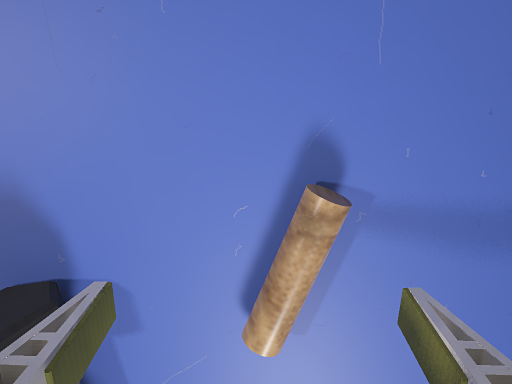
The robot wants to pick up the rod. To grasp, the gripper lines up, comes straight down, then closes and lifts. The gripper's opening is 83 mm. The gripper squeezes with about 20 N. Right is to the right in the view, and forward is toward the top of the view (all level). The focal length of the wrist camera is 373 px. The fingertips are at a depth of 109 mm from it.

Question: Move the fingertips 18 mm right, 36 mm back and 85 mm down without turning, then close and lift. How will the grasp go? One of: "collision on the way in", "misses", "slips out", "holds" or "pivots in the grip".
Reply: holds

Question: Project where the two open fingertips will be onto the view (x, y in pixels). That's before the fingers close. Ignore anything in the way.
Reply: (214, 264) and (368, 267)

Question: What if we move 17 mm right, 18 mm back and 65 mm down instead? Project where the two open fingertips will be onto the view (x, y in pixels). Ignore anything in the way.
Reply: (205, 250) and (381, 253)

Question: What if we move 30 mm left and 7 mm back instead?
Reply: (17, 319) and (294, 325)

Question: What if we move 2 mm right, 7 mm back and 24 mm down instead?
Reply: (148, 278) and (380, 282)

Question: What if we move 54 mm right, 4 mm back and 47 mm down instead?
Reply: (287, 241) and (488, 245)

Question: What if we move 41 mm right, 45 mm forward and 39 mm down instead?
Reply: (255, 124) and (493, 128)
